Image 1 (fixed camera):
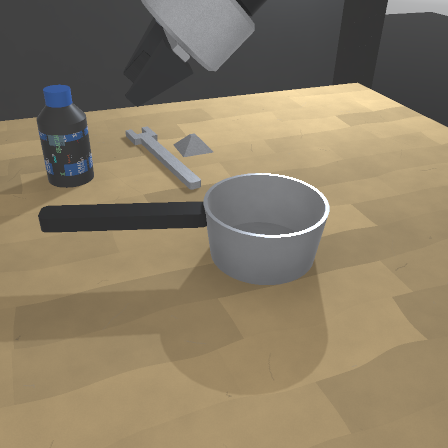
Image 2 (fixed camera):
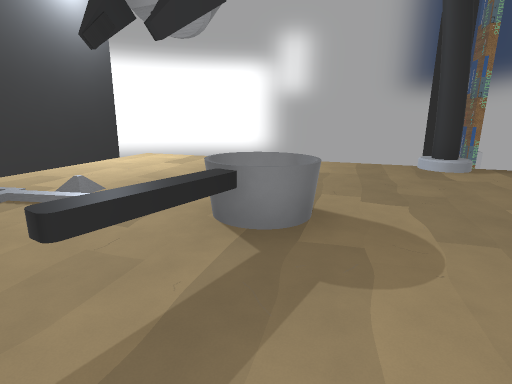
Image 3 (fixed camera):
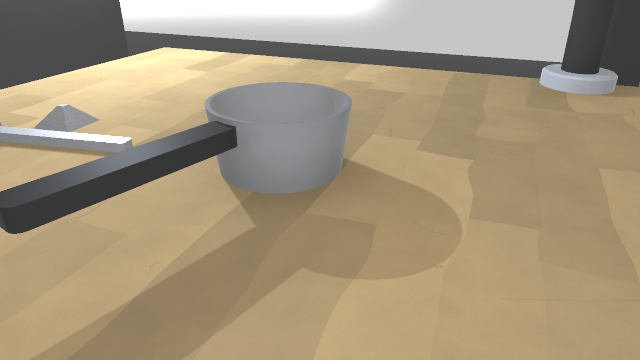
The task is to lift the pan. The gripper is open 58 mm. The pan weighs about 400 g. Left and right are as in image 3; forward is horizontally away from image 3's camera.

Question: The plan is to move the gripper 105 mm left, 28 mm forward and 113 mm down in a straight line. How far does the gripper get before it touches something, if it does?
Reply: All the way
